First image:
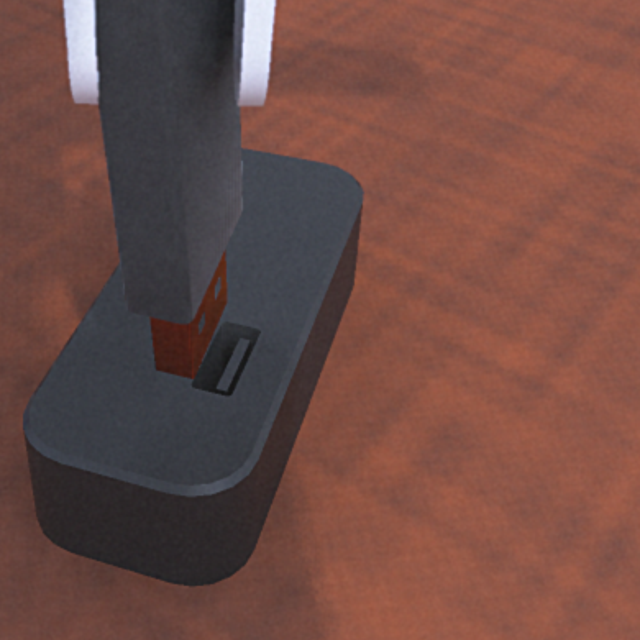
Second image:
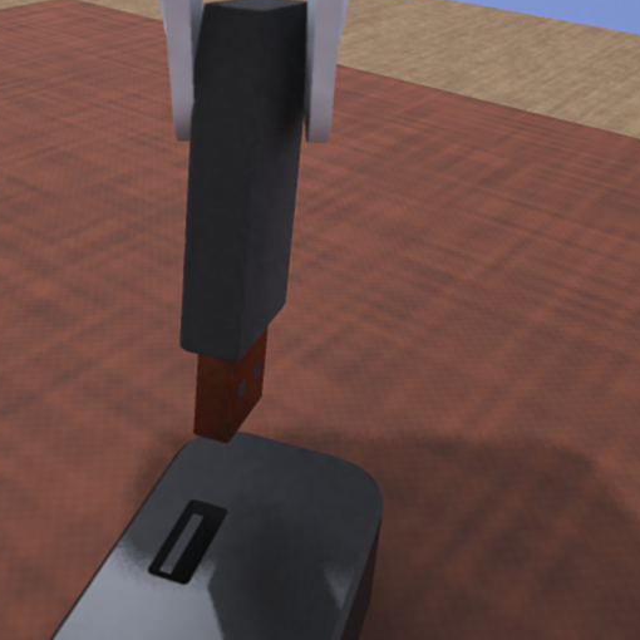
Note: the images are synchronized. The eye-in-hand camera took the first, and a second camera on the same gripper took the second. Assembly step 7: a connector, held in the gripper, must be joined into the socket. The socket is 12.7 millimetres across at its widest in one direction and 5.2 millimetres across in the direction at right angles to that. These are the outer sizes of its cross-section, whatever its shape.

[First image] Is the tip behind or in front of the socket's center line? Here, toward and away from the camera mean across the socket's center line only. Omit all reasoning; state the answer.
in front
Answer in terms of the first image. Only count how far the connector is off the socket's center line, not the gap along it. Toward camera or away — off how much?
8.9 mm toward the camera.
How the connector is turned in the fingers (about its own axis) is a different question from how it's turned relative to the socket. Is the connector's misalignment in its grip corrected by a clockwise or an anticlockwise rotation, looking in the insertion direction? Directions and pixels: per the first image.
Anticlockwise
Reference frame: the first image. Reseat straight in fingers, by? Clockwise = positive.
-19°
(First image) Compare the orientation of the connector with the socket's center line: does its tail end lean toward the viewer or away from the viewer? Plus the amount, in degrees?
toward, 7 deg
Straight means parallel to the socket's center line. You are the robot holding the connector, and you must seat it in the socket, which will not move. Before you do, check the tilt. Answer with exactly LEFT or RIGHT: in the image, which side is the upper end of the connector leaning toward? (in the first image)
LEFT
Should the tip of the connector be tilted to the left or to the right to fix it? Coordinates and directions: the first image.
The tip should be tilted to the left.
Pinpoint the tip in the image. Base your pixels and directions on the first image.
[192, 335]
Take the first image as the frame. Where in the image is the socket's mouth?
[226, 357]
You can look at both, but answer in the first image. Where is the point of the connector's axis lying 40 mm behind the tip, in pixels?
[169, 29]
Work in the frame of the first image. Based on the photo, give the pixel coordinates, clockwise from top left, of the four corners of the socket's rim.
[223, 320], [262, 329], [231, 397], [189, 387]
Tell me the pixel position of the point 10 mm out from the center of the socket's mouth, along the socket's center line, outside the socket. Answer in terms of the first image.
[227, 295]
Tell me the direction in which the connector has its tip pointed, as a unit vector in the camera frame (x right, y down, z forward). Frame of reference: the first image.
[0.06, 0.71, 0.71]
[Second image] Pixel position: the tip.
[228, 415]
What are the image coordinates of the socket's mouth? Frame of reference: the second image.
[189, 539]
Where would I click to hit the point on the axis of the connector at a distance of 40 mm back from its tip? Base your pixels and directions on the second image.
[253, 87]
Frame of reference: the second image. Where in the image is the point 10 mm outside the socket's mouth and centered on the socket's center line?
[189, 476]
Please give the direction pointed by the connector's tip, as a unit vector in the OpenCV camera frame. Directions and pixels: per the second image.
[-0.08, 0.93, 0.36]
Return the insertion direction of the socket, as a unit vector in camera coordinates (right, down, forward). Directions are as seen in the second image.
[-0.04, 0.88, 0.48]
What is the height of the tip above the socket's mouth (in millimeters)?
11.8 mm
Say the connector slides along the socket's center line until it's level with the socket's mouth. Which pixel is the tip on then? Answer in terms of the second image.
[227, 488]
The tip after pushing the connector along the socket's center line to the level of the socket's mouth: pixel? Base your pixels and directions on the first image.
[193, 409]
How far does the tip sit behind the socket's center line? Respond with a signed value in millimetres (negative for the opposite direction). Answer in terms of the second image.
8.6
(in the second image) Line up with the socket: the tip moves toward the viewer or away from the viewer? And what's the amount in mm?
toward, 8.6 mm
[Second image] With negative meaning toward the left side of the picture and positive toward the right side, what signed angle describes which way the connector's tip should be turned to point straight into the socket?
+3°
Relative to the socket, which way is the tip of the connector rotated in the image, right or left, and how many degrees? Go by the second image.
Left, 3 degrees
